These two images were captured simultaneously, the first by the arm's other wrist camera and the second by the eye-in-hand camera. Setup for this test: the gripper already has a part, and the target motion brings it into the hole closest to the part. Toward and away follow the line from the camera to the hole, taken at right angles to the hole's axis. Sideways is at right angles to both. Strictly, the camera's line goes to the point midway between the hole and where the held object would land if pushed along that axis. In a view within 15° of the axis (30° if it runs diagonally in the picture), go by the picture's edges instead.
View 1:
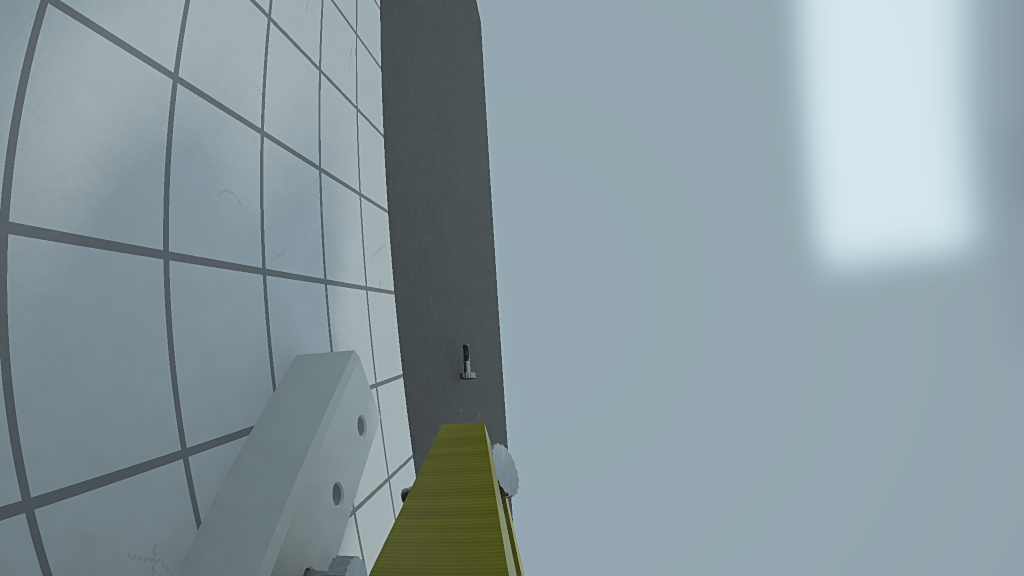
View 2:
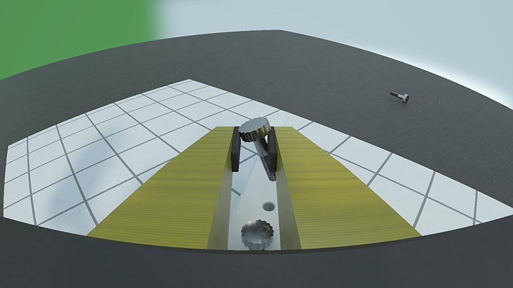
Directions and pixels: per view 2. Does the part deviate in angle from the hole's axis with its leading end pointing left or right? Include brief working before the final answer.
Leading end at (274, 178)
20 mm back along its center line: (258, 138)
If it were straight, that would be at (276, 136)
The difference has a component of 18.3 px left
At about 2.6 px/mm, that's 18.3 / 2.6 = 7.0 mm
Its tail end leans asin(7.0 / 20) = 20° that way, so its leading end points right
Answer: Right
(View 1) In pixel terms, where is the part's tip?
(406, 498)
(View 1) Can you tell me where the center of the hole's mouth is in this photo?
(338, 494)
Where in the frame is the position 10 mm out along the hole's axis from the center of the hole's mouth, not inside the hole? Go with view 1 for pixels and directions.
(376, 494)
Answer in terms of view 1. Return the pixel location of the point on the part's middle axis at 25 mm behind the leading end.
(500, 471)
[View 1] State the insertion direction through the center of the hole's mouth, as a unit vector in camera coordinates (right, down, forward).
[-0.99, 0.11, 0.09]
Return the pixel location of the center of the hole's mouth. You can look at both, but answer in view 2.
(268, 206)
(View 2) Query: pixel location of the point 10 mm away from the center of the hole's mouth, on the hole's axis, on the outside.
(269, 190)
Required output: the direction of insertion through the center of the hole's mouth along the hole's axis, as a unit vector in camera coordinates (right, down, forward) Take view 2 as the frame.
[0.00, 0.86, 0.52]
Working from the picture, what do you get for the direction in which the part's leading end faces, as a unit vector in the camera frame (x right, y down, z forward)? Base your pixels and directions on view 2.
[0.35, 0.82, 0.45]
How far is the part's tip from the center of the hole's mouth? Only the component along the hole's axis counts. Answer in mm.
16.9 mm
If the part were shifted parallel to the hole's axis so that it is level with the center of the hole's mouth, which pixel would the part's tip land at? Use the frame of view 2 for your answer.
(272, 206)
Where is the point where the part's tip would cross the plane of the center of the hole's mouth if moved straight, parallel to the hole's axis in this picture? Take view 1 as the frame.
(341, 498)
